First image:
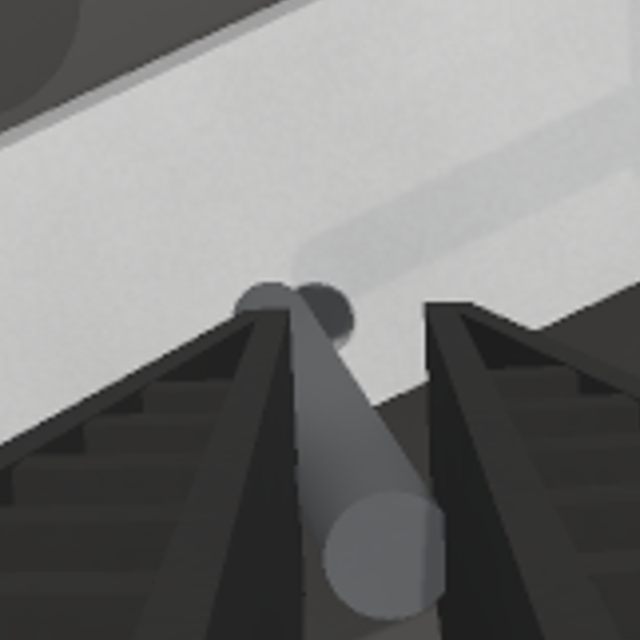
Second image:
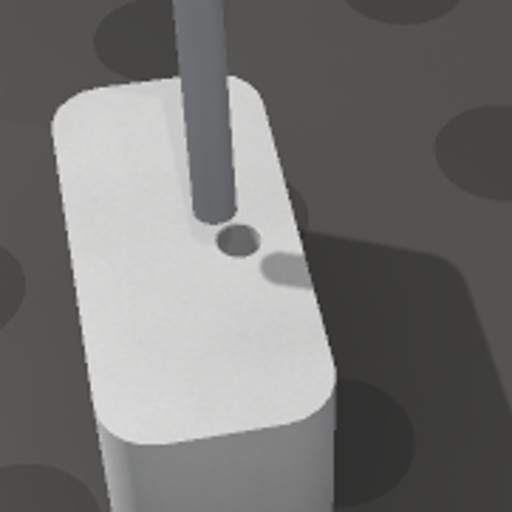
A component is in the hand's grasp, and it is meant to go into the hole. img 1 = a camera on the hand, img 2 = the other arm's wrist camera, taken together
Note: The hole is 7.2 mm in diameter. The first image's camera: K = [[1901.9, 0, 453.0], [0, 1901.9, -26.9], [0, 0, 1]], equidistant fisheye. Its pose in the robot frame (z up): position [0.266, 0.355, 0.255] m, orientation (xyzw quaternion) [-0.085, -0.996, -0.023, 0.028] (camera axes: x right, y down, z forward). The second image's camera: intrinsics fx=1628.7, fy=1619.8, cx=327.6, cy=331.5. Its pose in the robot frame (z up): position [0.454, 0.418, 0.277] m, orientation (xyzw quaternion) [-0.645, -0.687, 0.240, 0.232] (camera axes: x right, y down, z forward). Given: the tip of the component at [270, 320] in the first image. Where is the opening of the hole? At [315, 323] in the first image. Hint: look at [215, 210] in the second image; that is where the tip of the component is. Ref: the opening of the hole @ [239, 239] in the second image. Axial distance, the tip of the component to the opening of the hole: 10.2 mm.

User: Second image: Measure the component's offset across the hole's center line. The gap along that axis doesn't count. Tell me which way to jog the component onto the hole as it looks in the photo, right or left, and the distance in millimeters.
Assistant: Right, 3.7 millimeters
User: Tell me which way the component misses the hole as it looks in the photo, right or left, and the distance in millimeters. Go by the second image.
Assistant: Left, 3.7 millimeters
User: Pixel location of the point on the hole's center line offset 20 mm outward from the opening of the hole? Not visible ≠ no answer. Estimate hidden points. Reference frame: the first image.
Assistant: [312, 375]
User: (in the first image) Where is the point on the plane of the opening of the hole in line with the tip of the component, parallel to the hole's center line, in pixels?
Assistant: [274, 296]
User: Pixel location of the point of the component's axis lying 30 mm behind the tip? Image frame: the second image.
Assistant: [201, 50]
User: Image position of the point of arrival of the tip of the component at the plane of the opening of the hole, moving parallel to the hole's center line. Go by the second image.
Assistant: [217, 253]
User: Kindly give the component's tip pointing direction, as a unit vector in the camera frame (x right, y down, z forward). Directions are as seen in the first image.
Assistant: [-0.18, 0.01, 0.98]
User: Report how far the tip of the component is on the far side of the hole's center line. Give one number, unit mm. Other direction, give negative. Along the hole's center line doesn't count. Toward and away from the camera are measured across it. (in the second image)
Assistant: -2.8
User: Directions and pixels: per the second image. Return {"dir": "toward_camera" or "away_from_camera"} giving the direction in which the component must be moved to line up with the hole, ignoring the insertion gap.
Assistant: {"dir": "away_from_camera"}
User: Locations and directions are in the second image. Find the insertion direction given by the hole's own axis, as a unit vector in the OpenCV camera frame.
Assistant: [-0.01, 0.63, 0.78]
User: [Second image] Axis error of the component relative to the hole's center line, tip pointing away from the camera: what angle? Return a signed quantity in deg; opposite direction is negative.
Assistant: -7
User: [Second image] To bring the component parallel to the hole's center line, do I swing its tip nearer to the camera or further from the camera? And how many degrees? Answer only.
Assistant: Further, 7 degrees
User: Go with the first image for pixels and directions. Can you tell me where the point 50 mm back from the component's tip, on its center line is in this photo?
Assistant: [337, 451]
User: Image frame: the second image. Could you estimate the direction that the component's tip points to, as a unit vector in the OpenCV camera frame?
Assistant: [0.02, 0.72, 0.69]
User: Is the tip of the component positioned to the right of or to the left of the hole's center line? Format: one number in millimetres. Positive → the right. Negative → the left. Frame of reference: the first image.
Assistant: -3.8
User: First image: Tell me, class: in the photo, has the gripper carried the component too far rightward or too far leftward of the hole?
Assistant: It has carried it too far leftward.
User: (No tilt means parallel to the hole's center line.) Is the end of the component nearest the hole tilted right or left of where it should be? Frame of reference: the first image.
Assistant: left
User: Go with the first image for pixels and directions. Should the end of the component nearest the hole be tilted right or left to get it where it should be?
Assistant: right
